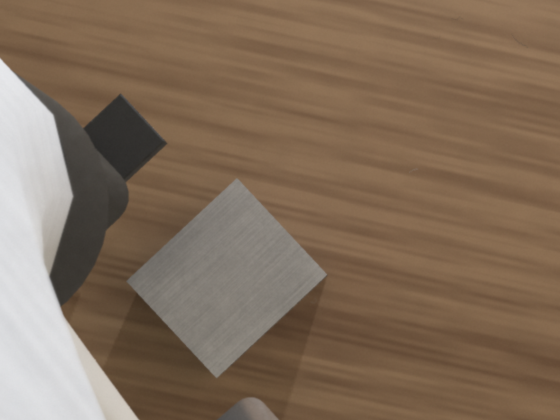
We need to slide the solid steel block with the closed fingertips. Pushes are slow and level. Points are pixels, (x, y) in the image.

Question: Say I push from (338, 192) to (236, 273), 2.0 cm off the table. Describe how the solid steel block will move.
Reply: It slides along with almost no turn.

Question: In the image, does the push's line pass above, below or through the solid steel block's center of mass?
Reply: Through it

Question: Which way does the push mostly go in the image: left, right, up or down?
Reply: left
